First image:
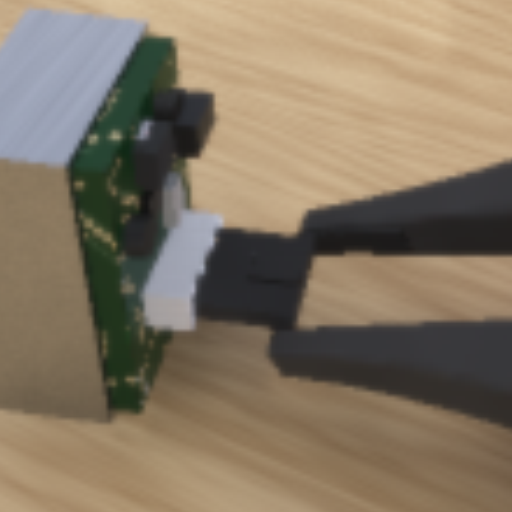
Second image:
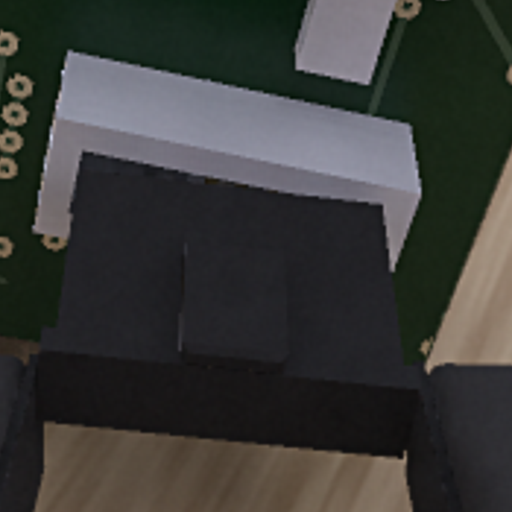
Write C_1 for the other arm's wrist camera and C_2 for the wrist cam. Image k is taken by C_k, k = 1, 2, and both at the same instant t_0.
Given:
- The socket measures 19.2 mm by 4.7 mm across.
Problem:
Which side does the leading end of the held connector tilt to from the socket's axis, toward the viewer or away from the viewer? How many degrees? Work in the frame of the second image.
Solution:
0 degrees
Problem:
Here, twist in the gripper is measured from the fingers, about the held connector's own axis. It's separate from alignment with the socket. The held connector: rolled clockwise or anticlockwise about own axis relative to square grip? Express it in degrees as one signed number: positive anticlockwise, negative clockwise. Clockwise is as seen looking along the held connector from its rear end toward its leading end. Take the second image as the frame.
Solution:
-7
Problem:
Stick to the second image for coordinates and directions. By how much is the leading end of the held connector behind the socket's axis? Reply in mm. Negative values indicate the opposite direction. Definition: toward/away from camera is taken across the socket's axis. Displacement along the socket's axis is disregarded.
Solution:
0.0
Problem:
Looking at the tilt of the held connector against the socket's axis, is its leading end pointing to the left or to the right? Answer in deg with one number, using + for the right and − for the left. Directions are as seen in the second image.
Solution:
0
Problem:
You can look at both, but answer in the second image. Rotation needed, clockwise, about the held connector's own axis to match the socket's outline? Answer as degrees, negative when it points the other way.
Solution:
6
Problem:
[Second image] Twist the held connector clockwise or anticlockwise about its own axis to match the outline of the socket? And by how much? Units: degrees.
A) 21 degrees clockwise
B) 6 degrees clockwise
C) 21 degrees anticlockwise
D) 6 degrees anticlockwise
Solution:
B
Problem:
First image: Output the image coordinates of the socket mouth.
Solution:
[207, 271]
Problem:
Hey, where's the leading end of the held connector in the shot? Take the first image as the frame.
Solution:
[208, 271]
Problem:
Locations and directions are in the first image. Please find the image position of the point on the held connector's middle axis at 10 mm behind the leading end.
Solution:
[259, 277]
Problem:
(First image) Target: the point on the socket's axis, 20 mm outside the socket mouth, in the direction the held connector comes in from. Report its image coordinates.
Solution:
[310, 284]
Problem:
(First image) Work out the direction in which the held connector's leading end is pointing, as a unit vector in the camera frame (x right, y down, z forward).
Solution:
[-0.99, -0.11, 0.06]
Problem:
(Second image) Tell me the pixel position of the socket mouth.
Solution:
[225, 213]
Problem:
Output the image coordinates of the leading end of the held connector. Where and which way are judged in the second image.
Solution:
[226, 214]
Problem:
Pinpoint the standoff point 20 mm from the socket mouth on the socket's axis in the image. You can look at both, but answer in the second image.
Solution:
[225, 419]
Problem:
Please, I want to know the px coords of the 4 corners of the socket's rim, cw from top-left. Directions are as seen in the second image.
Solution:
[82, 150], [383, 212], [362, 272], [68, 213]
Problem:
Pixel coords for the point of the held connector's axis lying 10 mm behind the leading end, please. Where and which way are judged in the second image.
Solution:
[226, 309]
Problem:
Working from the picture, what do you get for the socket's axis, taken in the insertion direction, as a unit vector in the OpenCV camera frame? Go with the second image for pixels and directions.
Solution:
[0.00, -0.62, 0.79]
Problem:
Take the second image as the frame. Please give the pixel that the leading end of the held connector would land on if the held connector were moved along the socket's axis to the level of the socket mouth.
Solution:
[226, 212]
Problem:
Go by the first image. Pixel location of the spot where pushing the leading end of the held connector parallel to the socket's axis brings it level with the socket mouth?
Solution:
[207, 271]
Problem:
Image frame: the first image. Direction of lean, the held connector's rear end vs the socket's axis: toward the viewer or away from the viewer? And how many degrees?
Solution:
0 degrees
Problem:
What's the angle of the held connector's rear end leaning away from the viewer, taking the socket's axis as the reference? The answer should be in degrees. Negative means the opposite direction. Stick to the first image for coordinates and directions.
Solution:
0
